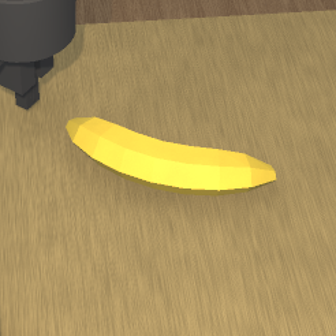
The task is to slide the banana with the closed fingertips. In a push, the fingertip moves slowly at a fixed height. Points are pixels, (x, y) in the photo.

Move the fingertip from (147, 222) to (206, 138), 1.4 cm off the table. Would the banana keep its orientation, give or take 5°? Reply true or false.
false
